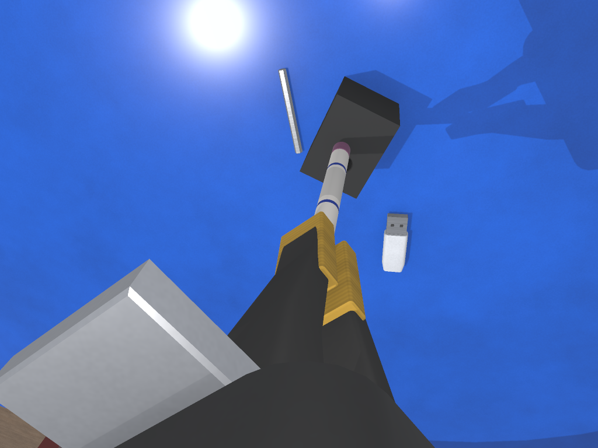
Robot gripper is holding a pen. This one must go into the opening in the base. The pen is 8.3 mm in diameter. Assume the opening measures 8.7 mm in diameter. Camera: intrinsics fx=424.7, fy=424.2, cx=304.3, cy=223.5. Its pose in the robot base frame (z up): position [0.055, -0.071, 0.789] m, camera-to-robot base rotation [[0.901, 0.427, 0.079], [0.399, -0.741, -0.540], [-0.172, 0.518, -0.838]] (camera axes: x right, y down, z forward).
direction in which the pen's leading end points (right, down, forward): [0.17, -0.55, 0.82]
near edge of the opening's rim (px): (345, 156)

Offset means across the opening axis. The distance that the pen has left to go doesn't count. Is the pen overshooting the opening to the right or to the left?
left

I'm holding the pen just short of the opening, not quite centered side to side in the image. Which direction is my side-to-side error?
Leftward.
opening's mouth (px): (343, 164)

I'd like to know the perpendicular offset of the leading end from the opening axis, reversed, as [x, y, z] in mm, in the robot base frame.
[4.3, -8.0, 0.0]

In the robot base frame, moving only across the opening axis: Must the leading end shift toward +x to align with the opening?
yes
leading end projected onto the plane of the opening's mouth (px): (342, 146)
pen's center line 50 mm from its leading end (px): (329, 203)

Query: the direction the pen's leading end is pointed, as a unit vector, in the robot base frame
[-0.02, 0.03, -1.00]

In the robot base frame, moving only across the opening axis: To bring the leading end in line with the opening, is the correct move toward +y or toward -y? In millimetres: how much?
-y, 8.0 mm

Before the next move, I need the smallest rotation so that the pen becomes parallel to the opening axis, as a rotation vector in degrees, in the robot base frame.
[-2, -1, 0]

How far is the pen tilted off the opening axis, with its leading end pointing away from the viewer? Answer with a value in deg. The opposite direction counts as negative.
-2
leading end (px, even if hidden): (341, 149)

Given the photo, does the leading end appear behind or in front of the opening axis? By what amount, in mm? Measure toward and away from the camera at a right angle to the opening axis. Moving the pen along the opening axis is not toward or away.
in front, 8.7 mm

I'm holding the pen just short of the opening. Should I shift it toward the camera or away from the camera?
I should shift it away from the camera.
